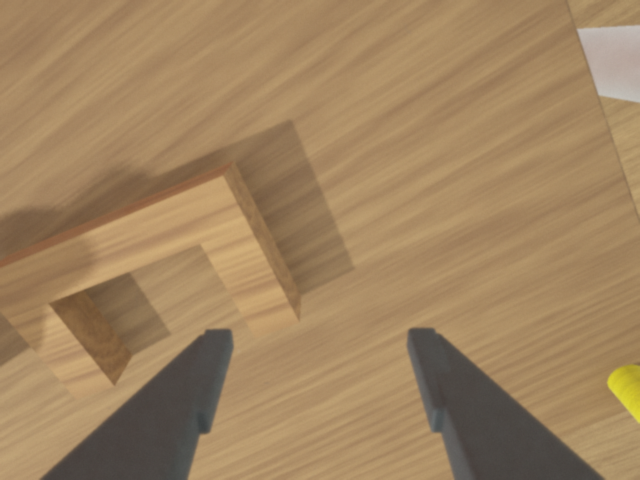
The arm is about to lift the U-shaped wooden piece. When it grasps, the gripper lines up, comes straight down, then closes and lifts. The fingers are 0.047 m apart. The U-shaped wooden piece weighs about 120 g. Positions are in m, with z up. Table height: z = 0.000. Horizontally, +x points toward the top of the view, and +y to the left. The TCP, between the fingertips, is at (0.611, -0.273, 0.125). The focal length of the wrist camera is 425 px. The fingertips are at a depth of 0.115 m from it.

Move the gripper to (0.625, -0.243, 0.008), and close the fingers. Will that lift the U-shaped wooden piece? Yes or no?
No

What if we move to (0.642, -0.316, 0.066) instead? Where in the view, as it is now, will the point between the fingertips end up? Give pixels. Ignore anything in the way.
(435, 169)
